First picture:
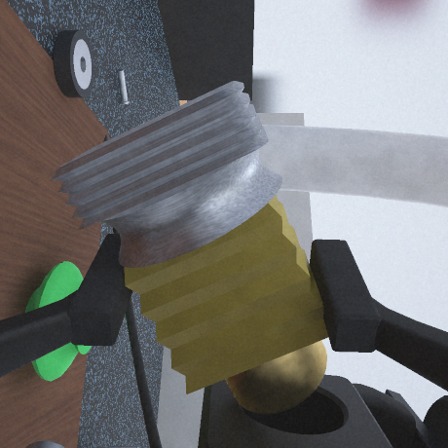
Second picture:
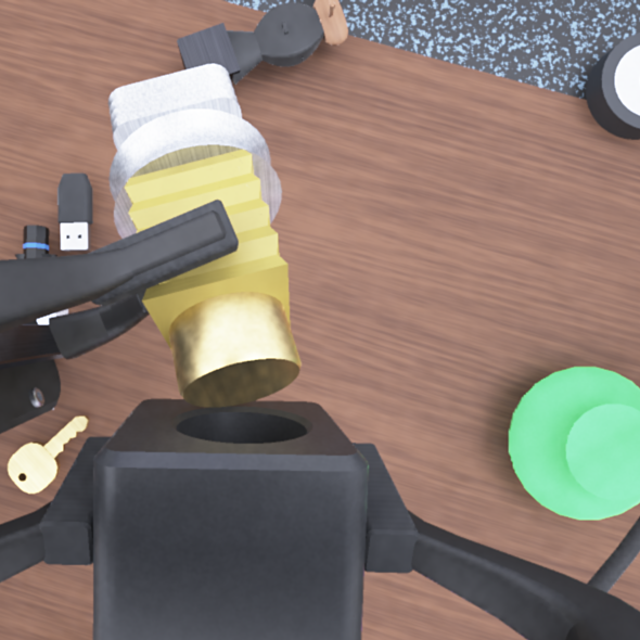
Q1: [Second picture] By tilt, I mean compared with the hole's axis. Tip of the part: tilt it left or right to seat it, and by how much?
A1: Left by 14°
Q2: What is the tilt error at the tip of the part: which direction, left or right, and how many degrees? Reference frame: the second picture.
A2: Right, 14°
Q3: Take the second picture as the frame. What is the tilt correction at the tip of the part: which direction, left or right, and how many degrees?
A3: Left, 14°
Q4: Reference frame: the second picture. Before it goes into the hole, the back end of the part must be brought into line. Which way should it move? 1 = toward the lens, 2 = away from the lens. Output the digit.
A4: 1
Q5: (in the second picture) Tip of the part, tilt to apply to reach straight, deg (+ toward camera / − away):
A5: -31°
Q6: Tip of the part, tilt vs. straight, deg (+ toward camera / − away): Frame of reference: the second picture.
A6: 31°
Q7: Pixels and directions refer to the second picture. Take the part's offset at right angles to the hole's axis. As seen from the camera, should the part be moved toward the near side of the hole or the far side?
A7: near
